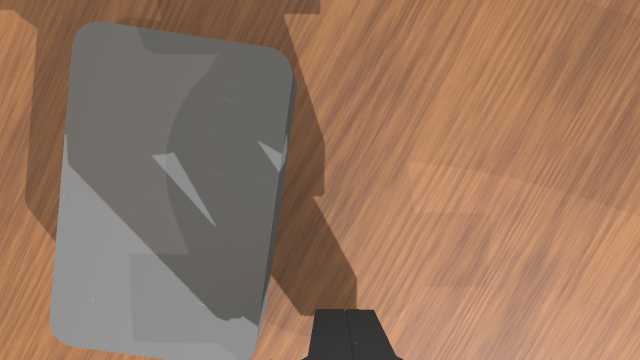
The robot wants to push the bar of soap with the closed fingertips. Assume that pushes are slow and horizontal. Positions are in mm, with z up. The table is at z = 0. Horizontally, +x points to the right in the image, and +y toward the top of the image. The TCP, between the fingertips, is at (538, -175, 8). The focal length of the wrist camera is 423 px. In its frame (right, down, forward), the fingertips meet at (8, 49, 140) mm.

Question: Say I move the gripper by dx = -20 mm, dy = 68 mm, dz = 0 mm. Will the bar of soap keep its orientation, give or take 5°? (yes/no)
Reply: no

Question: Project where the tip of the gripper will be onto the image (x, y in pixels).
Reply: (280, 123)

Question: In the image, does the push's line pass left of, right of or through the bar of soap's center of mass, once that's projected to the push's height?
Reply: Right of it

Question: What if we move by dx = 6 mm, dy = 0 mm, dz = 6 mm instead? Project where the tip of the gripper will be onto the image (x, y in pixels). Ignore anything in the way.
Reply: (365, 339)
